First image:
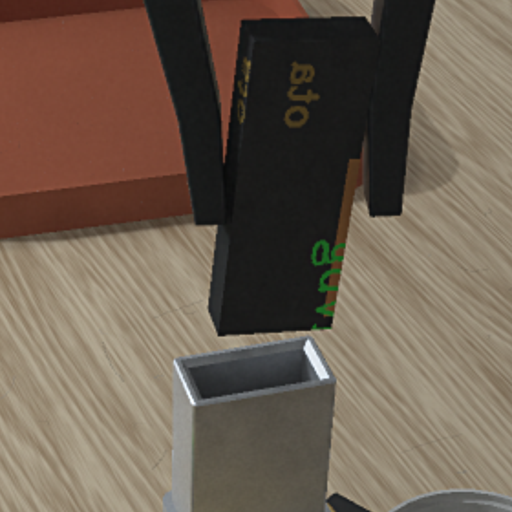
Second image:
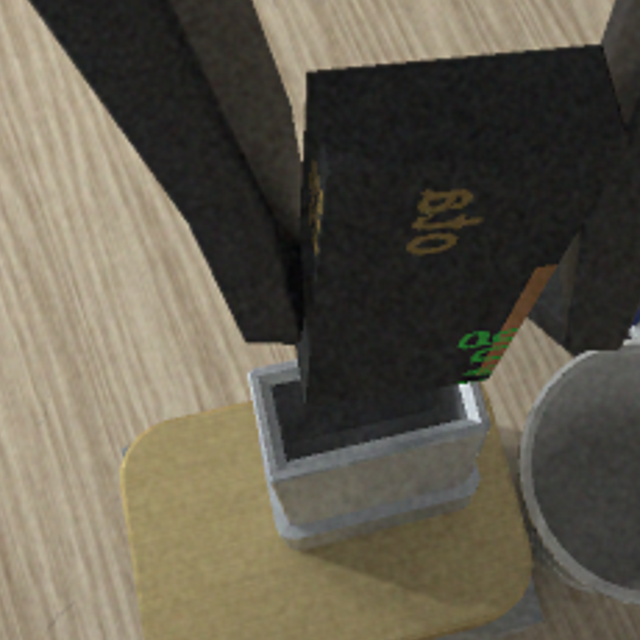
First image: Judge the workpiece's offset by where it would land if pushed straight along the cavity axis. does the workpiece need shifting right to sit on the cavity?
no
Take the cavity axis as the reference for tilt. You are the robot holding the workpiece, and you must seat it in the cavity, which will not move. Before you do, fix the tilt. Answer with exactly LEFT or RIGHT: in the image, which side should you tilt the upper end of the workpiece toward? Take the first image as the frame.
LEFT
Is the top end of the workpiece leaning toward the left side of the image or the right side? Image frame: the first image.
Right side
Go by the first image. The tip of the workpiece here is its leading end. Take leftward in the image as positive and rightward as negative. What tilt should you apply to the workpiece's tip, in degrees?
-4.1°
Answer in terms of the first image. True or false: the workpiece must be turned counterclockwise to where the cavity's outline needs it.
True
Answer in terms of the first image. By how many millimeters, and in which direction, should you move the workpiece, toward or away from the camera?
2.8 mm toward the camera
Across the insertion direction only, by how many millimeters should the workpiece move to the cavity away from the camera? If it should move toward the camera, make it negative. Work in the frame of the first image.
-2.8 mm
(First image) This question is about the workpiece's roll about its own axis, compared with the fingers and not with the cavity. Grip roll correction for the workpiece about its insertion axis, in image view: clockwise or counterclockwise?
clockwise
